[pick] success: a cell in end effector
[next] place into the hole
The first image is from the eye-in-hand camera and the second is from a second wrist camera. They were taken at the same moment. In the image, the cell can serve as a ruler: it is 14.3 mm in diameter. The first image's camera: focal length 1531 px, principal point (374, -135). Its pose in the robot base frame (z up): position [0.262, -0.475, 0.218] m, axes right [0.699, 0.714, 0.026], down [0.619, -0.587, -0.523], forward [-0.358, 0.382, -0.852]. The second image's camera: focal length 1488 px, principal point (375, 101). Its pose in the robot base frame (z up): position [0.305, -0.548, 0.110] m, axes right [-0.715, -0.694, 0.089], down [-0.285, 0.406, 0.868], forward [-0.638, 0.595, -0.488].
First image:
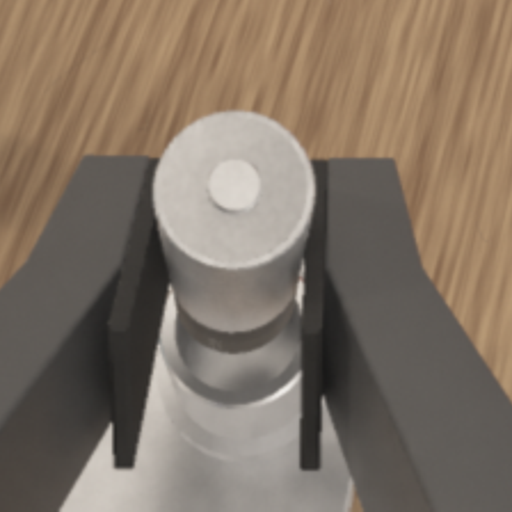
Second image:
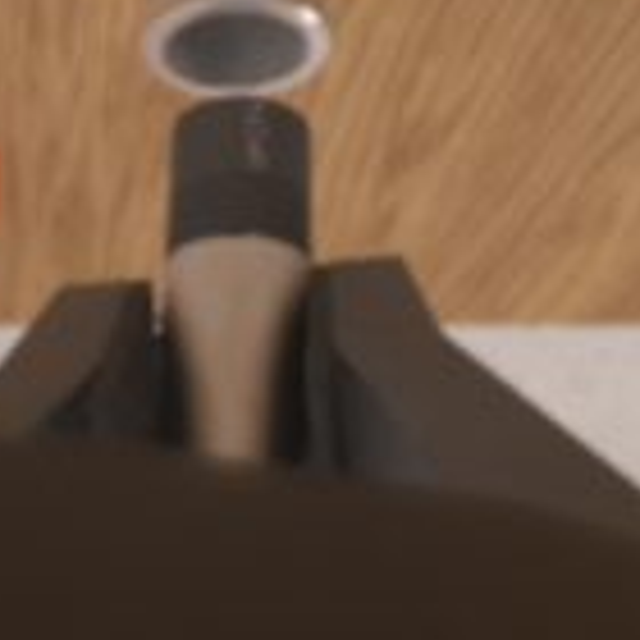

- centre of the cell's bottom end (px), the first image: (235, 291)
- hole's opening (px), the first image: (238, 325)
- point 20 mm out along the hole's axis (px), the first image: (229, 277)
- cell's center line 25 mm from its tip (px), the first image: (235, 247)
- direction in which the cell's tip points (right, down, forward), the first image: [-0.08, 0.43, 0.90]
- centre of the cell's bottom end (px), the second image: (242, 132)
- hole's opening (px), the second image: (236, 52)
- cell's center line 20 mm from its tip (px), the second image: (238, 308)
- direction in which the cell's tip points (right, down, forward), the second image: [-0.03, -0.82, 0.57]
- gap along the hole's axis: 8 mm
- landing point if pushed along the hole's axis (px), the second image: (238, 60)
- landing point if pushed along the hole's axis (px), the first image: (239, 311)
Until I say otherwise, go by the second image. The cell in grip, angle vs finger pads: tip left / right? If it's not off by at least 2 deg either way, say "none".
right
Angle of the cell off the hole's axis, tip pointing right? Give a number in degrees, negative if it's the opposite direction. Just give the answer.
3.5
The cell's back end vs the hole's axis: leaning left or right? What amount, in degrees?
3.5 deg left
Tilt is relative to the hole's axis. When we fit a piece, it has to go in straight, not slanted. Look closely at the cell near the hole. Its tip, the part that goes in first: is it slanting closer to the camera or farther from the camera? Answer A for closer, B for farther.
B
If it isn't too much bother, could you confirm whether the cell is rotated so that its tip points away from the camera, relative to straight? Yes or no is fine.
Yes
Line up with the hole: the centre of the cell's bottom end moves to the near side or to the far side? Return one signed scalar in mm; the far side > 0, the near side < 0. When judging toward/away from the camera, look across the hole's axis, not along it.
-2
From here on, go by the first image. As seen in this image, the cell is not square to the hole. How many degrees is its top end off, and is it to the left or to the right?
1.7 degrees, to the right
